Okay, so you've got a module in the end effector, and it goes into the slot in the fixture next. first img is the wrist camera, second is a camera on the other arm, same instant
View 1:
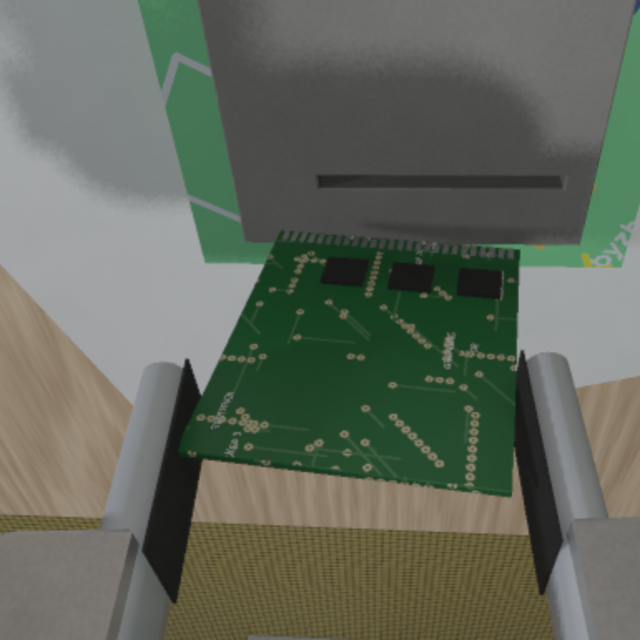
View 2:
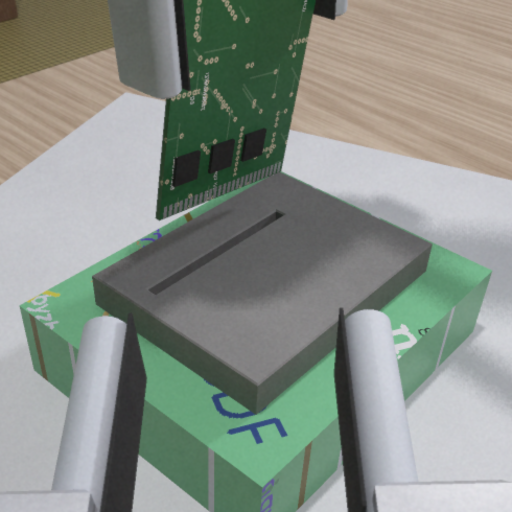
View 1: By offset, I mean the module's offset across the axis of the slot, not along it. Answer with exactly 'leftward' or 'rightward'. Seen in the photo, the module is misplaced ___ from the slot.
leftward

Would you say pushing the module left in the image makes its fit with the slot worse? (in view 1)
Yes

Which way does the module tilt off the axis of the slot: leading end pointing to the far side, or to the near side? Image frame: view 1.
Far side

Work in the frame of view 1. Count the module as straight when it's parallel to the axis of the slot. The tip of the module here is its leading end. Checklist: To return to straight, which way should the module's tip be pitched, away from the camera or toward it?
The tip should be pitched 3° toward the camera.

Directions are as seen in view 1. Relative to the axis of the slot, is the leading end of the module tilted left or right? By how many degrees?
Right, 7°

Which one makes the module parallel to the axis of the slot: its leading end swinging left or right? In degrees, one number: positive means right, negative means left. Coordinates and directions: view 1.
-7

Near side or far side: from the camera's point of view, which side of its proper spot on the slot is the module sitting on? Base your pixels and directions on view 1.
Far side

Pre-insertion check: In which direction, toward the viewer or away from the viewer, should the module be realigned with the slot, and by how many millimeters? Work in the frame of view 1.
Toward the viewer, 7.7 mm

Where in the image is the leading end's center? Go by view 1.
(397, 242)

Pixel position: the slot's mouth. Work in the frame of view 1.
(440, 183)

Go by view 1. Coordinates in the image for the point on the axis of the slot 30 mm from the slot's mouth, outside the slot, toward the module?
(443, 268)

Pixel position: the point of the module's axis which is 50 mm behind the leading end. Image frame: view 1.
(356, 404)

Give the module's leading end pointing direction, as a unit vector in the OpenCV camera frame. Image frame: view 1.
[0.16, -0.68, 0.72]

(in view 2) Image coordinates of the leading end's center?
(223, 193)

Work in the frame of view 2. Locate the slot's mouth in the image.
(220, 248)

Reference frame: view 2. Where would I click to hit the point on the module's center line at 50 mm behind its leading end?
(248, 23)

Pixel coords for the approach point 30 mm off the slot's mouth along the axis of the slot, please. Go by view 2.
(221, 158)

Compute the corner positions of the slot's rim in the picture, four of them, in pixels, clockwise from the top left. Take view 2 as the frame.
(147, 288), (276, 210), (283, 214), (155, 293)

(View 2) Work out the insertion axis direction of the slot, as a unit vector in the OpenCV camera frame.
[-0.04, 0.75, 0.65]

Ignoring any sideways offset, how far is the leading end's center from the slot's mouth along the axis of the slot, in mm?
11.5 mm

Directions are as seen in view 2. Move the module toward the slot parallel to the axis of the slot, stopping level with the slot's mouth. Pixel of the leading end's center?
(222, 225)

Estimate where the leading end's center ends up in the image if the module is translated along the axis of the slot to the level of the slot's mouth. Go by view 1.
(399, 212)
